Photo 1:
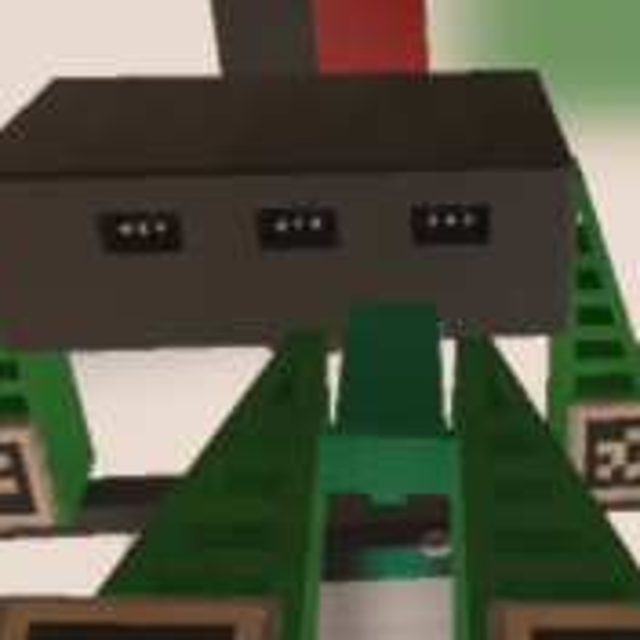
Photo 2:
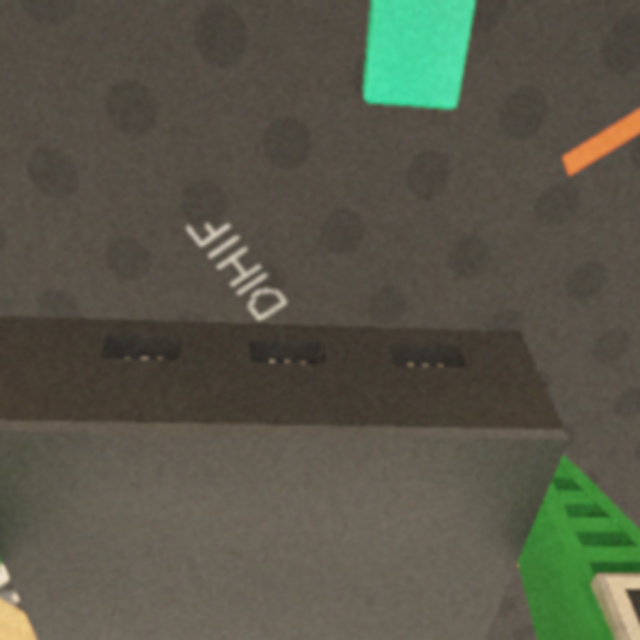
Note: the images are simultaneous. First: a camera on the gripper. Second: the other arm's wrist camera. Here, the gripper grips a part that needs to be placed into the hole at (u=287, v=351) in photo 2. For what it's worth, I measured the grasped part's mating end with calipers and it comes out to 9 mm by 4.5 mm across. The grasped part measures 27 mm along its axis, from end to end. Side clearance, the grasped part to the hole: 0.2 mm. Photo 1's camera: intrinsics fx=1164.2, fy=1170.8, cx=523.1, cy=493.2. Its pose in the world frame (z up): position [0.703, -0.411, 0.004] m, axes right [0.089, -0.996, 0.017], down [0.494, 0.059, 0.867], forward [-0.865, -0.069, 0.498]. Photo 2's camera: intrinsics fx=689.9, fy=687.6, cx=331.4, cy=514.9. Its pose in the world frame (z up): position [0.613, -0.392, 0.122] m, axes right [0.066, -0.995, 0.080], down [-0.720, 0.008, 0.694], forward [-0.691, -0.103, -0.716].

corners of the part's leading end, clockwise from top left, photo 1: (345, 298), (440, 302), (438, 344), (345, 341)
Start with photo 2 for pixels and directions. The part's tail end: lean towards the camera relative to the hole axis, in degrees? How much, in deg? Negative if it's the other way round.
0
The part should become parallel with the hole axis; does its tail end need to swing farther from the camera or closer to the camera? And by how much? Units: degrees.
0°
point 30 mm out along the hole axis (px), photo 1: (275, 339)
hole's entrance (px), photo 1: (297, 229)
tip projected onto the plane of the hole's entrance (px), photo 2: (375, 349)
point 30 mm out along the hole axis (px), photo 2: (294, 83)
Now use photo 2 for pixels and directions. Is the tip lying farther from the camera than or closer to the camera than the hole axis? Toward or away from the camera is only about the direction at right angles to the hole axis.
farther
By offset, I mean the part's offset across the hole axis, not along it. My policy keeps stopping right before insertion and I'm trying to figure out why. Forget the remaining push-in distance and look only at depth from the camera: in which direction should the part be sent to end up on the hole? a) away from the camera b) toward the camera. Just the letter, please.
b
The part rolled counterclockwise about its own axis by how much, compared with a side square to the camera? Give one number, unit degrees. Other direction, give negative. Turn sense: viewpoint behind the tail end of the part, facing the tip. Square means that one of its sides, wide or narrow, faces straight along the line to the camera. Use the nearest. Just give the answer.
6
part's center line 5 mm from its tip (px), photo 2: (416, 39)
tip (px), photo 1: (392, 321)
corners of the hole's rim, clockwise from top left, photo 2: (250, 339), (323, 341), (325, 364), (249, 362)
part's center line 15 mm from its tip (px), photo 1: (391, 394)
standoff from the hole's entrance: 29.0 mm
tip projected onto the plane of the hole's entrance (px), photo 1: (393, 218)
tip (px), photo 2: (408, 99)
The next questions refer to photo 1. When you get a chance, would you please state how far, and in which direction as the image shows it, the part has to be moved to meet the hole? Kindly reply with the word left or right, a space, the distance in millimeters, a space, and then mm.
left 10.9 mm
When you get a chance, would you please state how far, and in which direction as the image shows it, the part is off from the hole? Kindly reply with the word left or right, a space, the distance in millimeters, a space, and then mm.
right 10.9 mm
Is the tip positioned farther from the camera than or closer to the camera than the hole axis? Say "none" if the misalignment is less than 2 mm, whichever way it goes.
closer
